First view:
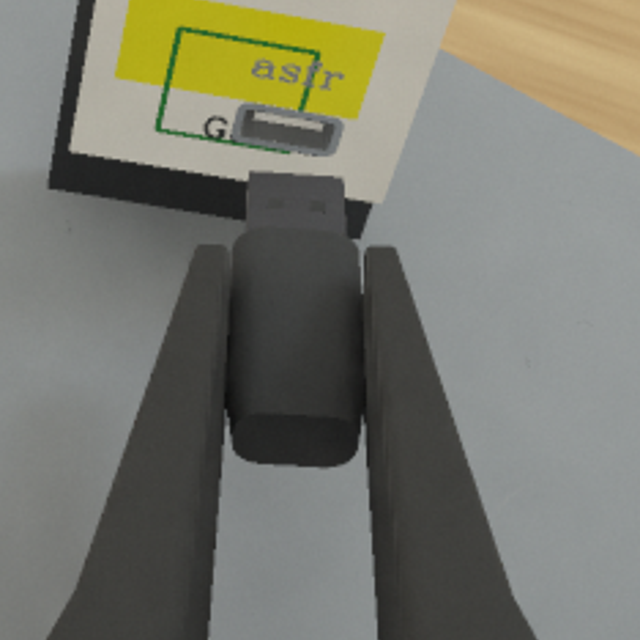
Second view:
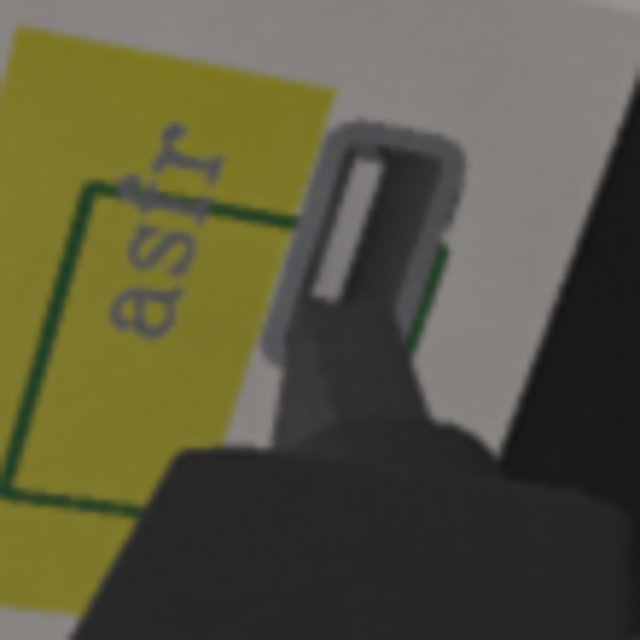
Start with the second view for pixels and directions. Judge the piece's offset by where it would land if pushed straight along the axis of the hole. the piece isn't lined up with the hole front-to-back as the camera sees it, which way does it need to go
back, away from the camera
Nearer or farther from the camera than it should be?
nearer
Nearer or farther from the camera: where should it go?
farther
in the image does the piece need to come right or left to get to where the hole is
right
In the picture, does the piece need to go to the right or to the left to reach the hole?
It needs to go to the right.
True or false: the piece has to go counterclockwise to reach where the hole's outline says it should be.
False.
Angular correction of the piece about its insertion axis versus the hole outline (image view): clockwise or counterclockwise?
clockwise
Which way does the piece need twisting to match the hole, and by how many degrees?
Clockwise, 7.4°
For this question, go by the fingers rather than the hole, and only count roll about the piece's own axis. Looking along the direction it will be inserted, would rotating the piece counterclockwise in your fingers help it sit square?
Yes
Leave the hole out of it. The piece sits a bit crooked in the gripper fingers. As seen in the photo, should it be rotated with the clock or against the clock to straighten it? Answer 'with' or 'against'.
against
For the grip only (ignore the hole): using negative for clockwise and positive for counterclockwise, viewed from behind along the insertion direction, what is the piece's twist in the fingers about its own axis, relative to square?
-5.1°
